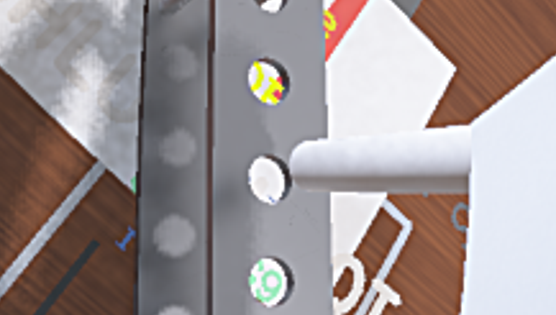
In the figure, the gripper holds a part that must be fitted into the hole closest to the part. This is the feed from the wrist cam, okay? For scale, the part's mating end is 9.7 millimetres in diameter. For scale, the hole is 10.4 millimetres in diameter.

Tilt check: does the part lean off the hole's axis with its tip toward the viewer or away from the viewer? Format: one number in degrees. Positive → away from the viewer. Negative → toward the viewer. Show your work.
If it were straight, the part would be seen about 35° from end-on
It's seen about 29° from end-on
Its back end leans 35 - 29 = 6° toward the viewer, so its tip points away from the viewer
Answer: +6
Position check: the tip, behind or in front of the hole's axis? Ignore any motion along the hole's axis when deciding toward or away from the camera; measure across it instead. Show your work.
Tip at (309, 166), hole at (271, 178)
Gap along the axis ≈ 17.8 mm
Pushed straight in, it lands at (263, 181)
Its miss has a component of 8.0 px toward the viewer
Scale that way ≈ 4.05 px/mm
Offset = 8.0 / 4.05 = 2.0 mm
Answer: In front
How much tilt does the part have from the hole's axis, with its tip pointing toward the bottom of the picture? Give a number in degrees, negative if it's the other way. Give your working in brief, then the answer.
Tip at (309, 166)
30 mm back along its center line: (400, 162)
If it were straight, that would be at (410, 132)
The difference has a component of 25.4 px toward the bottom of the picture
At about 6.21 px/mm, that's 25.4 / 6.21 = 4.1 mm
Its back end leans asin(4.1 / 30) = 8° that way, so its tip points toward the top of the picture
Answer: -8
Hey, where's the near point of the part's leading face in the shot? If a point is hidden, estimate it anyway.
(289, 172)
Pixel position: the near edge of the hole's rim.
(250, 185)
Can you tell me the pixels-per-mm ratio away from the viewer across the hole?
4.0
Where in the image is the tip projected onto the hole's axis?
(317, 163)
